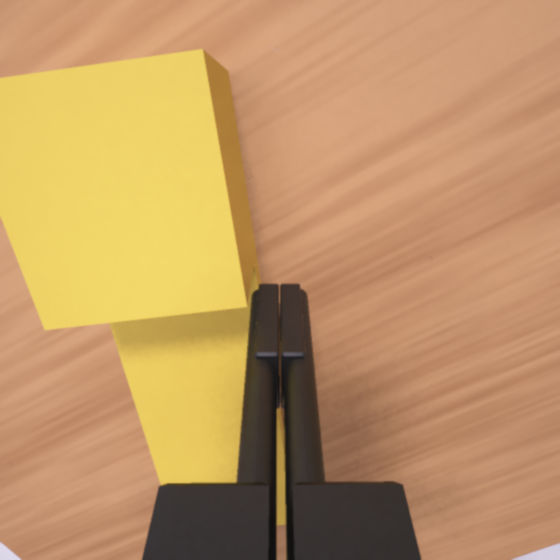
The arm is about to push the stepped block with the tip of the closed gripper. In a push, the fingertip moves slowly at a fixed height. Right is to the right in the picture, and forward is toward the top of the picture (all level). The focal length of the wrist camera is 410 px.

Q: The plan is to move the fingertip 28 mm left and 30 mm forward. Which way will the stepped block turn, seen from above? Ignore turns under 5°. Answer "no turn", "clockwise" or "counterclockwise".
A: counterclockwise

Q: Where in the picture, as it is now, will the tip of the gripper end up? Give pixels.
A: (165, 201)
